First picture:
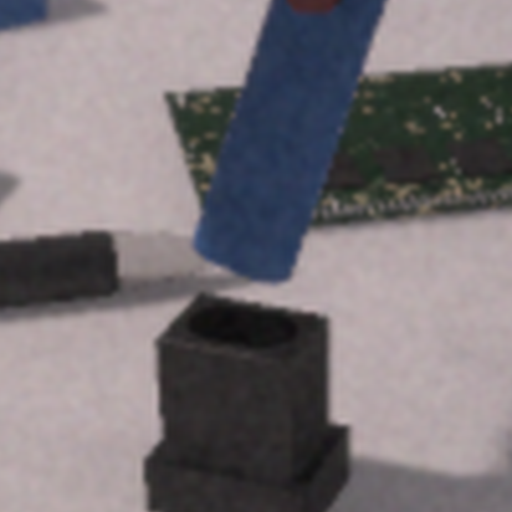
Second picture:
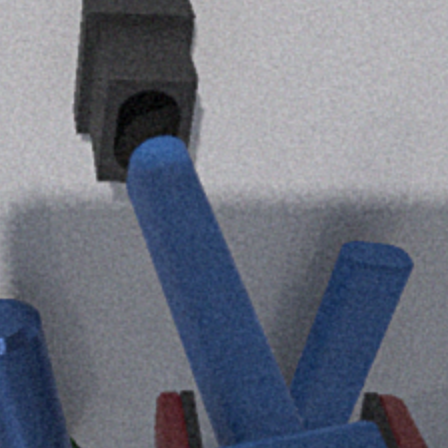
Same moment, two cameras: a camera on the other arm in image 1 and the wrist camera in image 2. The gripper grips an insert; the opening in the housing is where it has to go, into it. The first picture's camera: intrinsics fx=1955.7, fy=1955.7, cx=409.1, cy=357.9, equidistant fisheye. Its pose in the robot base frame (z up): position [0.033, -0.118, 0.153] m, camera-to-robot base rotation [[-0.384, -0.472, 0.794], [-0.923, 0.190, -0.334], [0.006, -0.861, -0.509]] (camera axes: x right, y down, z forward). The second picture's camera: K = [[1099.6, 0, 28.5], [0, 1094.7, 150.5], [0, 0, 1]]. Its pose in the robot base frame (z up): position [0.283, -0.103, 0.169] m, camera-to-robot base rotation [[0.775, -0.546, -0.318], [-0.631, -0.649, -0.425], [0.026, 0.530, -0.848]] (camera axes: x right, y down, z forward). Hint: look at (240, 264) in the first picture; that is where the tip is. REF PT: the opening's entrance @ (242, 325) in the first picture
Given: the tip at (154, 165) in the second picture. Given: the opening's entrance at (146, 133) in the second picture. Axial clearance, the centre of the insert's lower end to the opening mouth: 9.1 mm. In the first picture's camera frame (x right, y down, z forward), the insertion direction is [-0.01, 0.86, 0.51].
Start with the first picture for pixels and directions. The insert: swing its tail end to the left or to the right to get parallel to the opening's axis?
left
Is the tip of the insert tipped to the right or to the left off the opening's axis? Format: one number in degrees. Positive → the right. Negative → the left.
-19
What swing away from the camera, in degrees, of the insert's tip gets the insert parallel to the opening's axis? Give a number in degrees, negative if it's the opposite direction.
4
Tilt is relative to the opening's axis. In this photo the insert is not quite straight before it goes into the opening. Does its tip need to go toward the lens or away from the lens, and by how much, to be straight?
Away from the lens, 4°
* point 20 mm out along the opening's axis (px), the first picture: (236, 187)
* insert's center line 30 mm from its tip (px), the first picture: (312, 49)
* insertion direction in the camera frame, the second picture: [-0.03, -0.53, 0.85]
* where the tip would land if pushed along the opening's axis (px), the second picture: (147, 133)
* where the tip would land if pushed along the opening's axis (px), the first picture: (242, 325)
